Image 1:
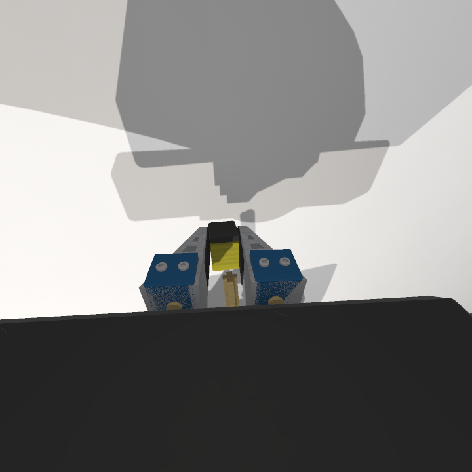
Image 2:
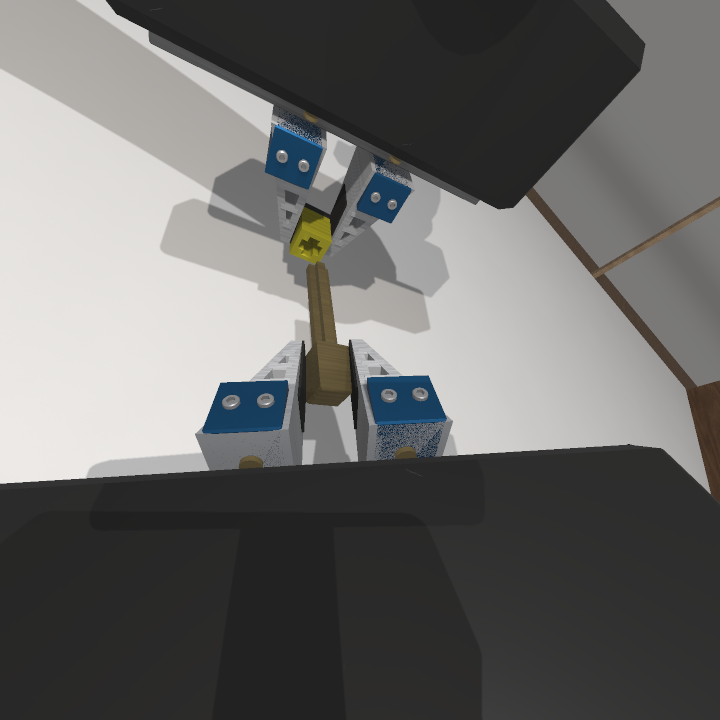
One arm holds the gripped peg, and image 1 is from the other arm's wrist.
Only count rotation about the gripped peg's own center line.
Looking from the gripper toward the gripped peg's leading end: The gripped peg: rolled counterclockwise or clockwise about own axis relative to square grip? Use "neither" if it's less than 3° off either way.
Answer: Clockwise
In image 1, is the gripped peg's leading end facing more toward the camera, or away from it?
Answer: Toward
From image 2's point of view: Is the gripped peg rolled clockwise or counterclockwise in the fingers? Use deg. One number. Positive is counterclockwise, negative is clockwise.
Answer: -25
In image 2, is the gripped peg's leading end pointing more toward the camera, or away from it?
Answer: Away
